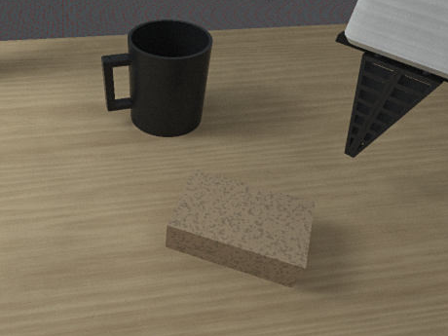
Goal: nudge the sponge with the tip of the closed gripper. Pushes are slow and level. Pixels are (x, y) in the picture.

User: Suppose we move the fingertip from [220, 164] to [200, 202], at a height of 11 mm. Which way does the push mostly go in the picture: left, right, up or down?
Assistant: down

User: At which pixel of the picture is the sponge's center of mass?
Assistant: [239, 224]

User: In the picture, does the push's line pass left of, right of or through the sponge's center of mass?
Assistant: Left of it

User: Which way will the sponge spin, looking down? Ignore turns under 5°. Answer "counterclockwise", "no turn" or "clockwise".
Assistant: counterclockwise
